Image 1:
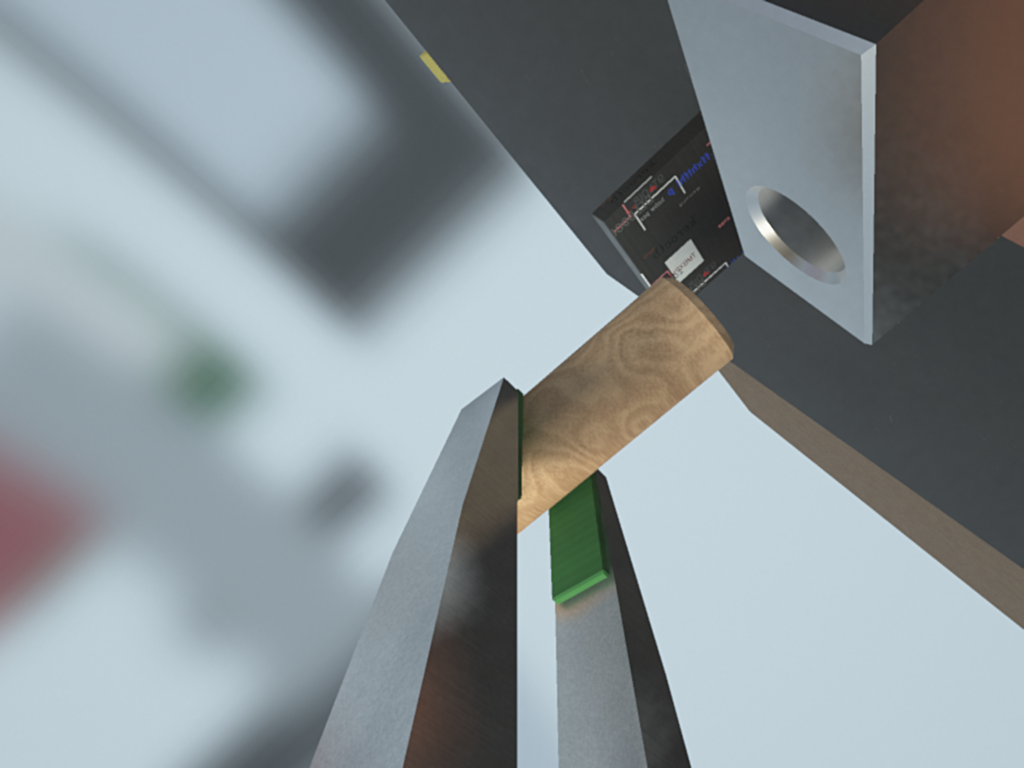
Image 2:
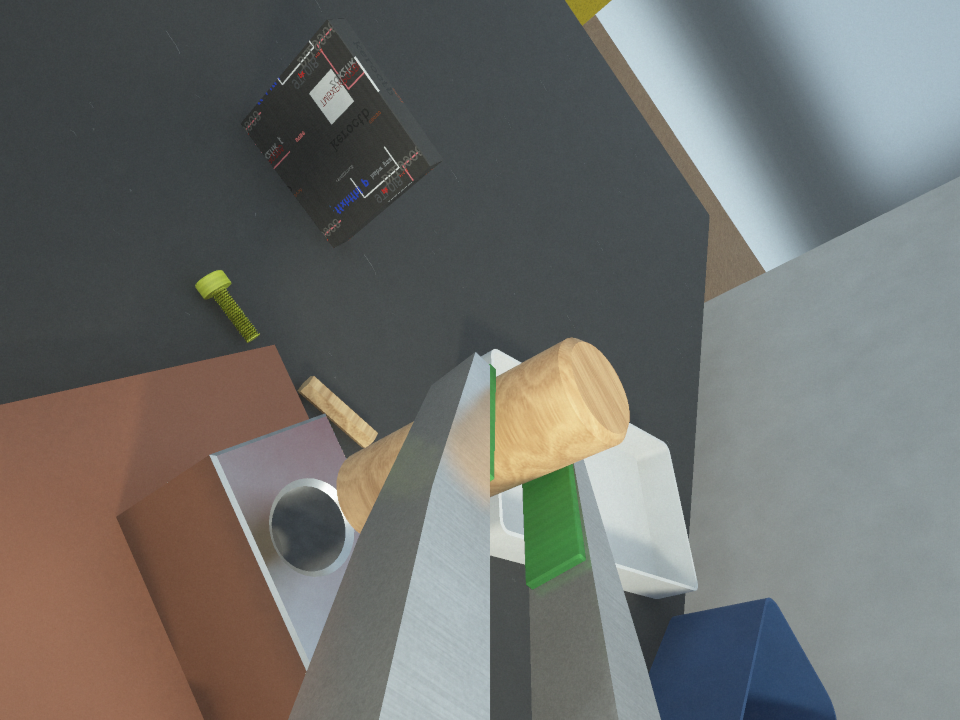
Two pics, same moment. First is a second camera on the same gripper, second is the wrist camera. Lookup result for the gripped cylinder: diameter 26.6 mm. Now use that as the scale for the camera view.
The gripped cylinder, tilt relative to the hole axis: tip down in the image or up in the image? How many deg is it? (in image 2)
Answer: down, 1°
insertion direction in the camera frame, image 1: [0.73, -0.67, -0.12]
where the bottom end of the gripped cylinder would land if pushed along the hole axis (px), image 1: (788, 235)
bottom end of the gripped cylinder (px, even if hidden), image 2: (369, 496)
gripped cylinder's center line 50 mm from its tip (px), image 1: (548, 441)
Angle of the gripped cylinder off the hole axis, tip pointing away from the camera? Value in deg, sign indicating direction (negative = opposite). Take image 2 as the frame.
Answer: -2
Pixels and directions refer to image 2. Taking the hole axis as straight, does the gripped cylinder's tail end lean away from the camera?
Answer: yes
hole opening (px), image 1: (793, 236)
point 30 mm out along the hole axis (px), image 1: (696, 322)
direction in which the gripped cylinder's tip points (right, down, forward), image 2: [-0.74, 0.42, 0.53]
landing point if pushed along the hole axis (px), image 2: (316, 521)
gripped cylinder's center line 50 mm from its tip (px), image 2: (496, 436)
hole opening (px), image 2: (313, 526)
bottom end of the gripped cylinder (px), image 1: (701, 312)
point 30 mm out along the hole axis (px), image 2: (373, 499)
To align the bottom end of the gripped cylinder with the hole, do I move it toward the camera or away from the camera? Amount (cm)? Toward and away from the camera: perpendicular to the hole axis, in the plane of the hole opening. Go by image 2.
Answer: toward, 0.15 cm
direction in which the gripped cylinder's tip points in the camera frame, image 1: [0.75, -0.65, -0.15]
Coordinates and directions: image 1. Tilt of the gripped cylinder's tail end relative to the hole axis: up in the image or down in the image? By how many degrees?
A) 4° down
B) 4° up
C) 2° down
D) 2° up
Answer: D
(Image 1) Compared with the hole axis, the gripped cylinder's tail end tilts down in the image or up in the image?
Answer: up
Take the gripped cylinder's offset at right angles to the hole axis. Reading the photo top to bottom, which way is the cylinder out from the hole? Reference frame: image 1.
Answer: Toward the top
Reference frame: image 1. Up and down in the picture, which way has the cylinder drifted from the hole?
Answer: Up
